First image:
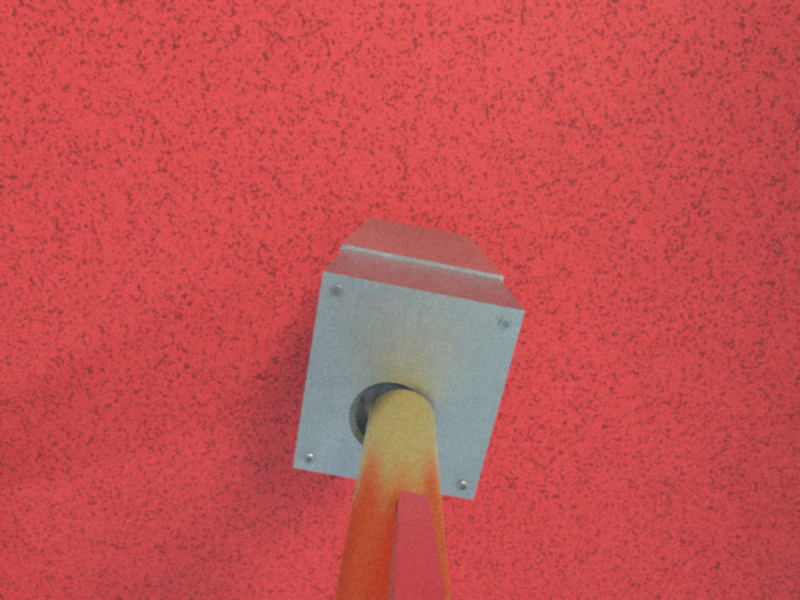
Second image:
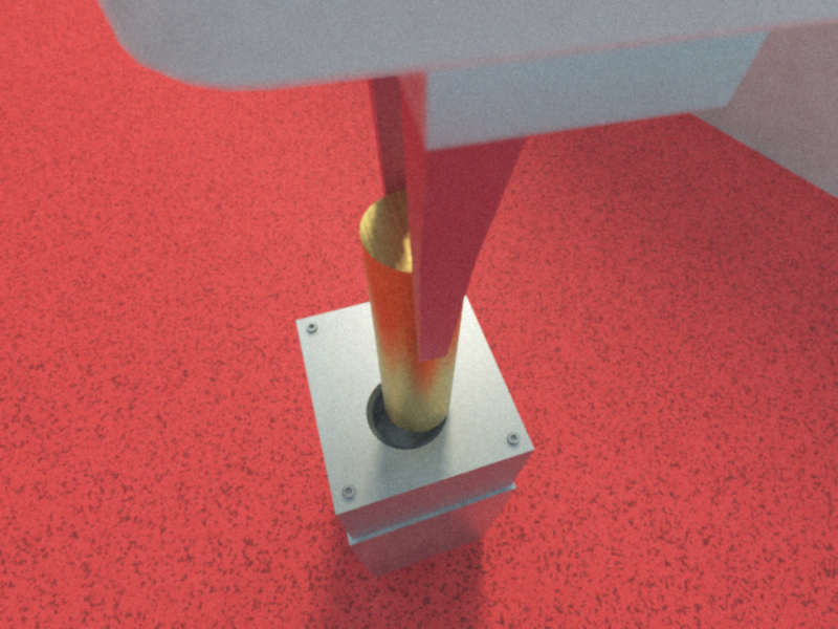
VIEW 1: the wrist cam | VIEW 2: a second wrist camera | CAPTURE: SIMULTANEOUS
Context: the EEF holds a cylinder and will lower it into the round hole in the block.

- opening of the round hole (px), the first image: (388, 419)
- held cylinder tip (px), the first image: (401, 419)
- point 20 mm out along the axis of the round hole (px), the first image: (385, 451)
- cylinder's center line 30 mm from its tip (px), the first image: (398, 472)
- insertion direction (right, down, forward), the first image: [0.01, -0.25, 0.97]
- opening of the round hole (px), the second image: (406, 409)
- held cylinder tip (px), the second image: (417, 399)
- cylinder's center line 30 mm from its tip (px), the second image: (417, 359)
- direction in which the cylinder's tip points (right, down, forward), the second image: [-0.02, 0.56, 0.83]
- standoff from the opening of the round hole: 1.9 mm
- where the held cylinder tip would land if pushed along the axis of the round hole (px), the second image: (417, 401)
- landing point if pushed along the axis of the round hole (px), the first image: (401, 417)

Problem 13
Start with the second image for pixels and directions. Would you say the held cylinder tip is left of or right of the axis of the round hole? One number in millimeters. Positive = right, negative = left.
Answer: 3.8

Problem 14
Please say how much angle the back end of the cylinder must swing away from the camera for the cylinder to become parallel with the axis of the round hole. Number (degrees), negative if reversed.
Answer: -0.4

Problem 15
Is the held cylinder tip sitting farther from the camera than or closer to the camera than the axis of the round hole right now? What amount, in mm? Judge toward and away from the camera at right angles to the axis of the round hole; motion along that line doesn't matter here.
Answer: farther, 2.8 mm
